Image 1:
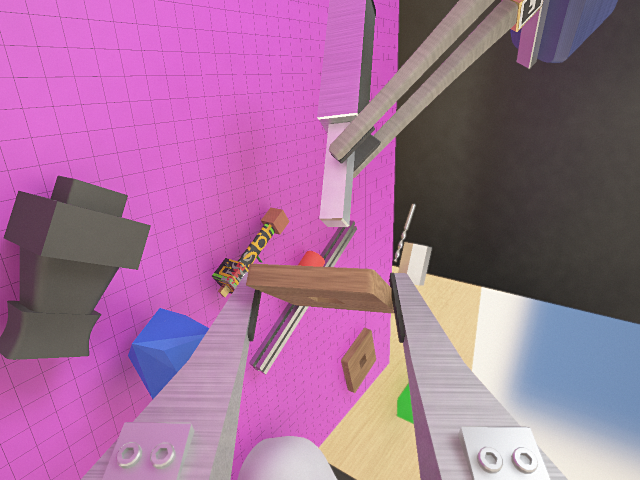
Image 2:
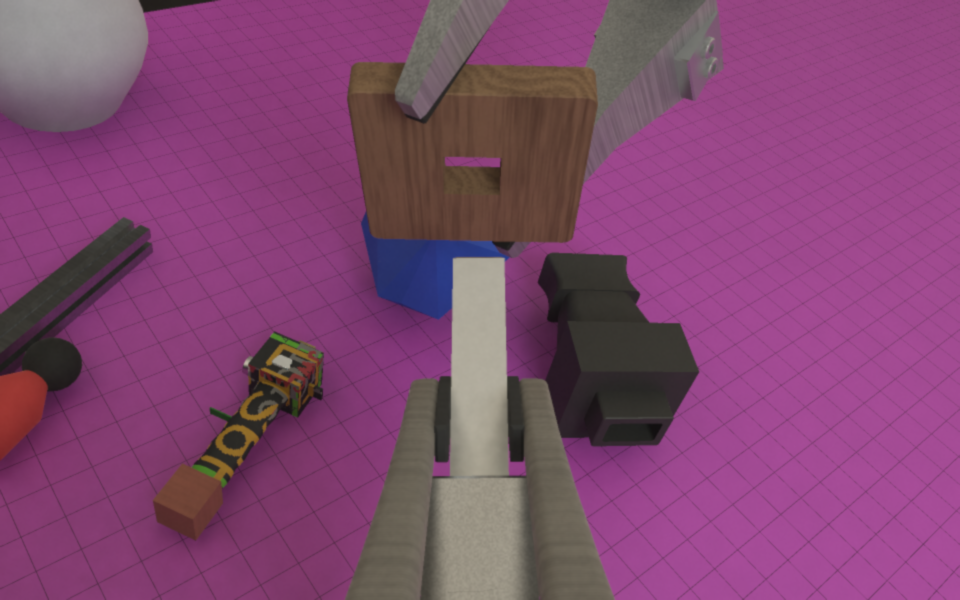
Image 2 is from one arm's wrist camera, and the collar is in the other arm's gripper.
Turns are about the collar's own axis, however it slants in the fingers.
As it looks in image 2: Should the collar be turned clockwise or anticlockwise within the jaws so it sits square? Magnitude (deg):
Anticlockwise, 19 degrees
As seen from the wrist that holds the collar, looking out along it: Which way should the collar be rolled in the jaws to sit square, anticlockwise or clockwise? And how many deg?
Clockwise, 19 degrees
